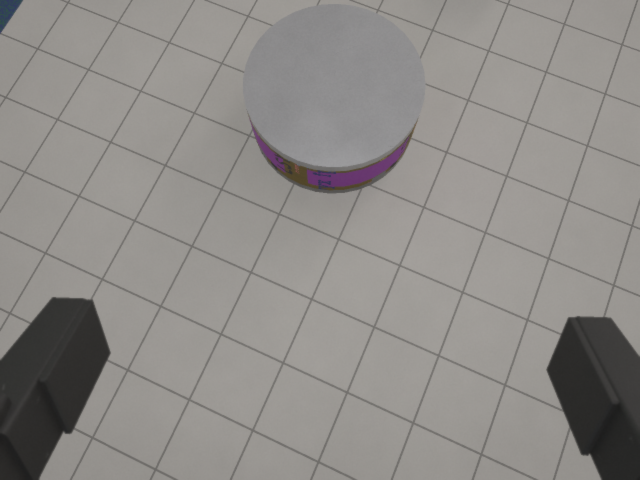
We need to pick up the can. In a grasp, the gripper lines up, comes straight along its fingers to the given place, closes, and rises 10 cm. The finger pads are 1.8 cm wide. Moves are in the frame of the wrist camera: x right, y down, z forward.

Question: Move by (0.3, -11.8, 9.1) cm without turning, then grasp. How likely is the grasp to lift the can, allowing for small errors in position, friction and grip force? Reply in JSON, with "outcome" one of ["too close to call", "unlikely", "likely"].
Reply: {"outcome": "unlikely"}

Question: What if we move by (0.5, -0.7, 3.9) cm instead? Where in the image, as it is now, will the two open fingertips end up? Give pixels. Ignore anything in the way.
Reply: (172, 282) and (514, 294)

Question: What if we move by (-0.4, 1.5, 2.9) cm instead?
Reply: (130, 361) and (495, 375)
